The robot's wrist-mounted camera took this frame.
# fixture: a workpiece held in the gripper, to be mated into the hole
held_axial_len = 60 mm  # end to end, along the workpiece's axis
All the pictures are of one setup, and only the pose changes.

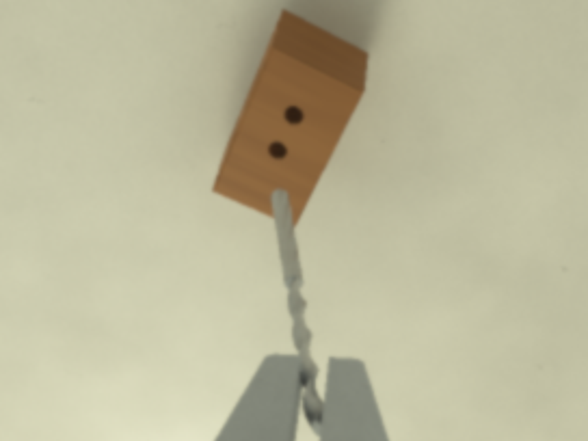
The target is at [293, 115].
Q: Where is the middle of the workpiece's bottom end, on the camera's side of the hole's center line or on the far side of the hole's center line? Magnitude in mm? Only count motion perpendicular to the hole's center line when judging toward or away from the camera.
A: Far side, 1.9 mm

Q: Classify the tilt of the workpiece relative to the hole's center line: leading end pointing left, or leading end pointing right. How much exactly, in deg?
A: Left, 11°

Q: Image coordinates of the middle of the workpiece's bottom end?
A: [279, 196]

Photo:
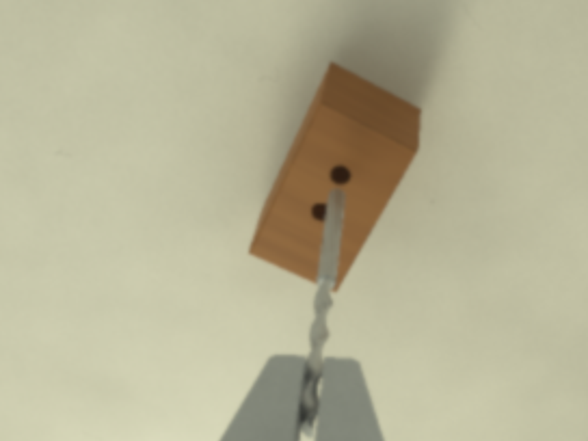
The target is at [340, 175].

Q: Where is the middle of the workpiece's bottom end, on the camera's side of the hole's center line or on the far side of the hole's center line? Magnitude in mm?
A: Far side, 1.2 mm

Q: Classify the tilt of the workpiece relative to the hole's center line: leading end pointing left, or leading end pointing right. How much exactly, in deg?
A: Left, 2°

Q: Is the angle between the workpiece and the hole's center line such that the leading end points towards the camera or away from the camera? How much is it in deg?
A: Towards, 2°

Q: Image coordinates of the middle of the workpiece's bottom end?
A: [337, 195]

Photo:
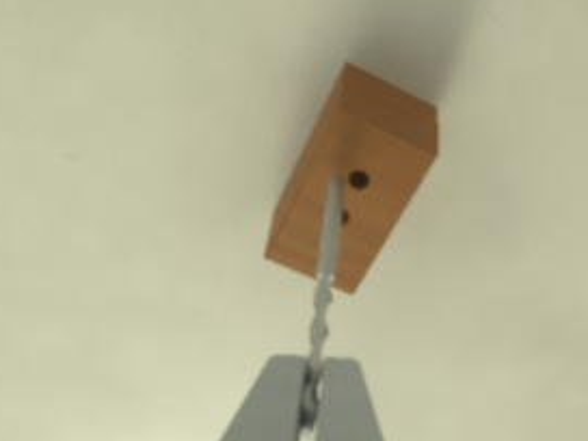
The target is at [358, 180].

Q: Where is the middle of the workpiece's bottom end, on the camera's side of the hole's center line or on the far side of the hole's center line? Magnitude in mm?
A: Camera's side, 0.7 mm

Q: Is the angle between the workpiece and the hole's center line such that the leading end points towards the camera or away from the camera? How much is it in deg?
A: Towards, 4°

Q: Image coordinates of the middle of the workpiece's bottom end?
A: [337, 180]

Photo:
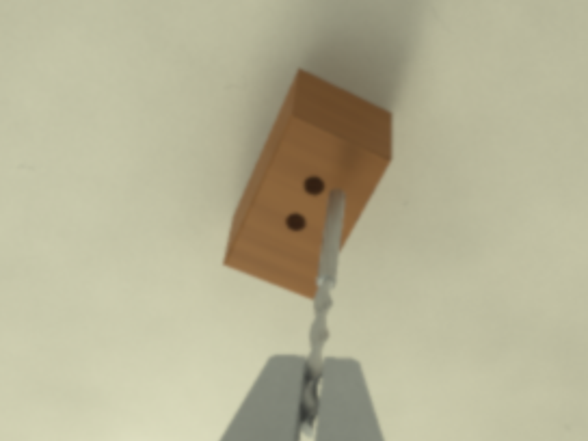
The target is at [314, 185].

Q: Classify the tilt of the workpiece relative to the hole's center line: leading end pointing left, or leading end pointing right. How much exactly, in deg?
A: Right, 2°

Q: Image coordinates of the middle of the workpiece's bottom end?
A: [337, 195]

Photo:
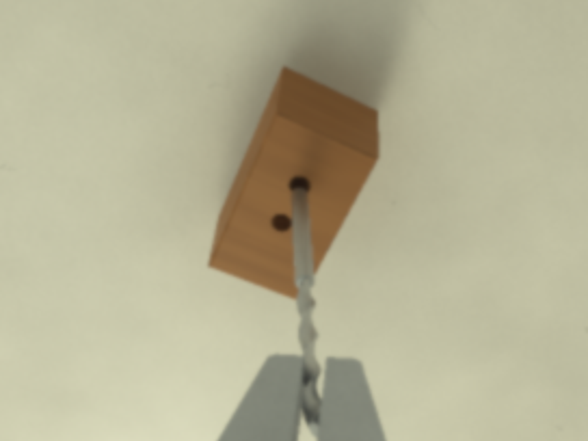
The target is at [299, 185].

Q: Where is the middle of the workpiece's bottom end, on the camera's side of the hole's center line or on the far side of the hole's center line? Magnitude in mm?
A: Far side, 1.7 mm

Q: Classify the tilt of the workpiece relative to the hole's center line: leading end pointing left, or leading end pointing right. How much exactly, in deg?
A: Left, 5°

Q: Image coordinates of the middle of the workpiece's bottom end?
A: [299, 194]
